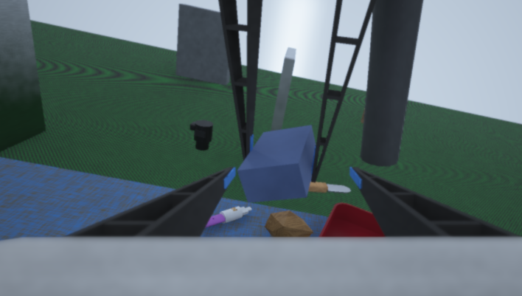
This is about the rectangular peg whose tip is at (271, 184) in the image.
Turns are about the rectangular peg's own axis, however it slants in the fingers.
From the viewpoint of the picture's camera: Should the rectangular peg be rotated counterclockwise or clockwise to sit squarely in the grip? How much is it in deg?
Clockwise, 18°
